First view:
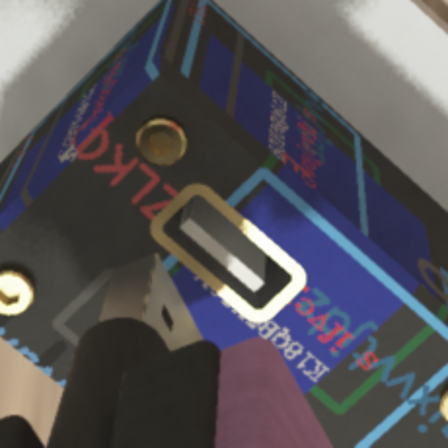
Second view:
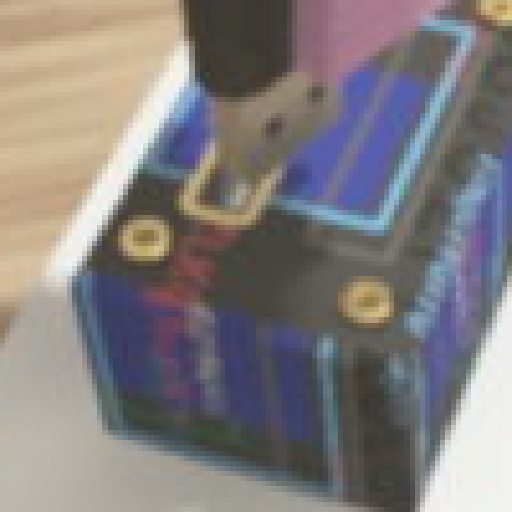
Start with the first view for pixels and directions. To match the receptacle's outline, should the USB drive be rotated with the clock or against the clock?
against
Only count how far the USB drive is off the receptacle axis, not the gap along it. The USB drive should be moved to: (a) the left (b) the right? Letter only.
b
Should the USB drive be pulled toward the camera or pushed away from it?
pulled
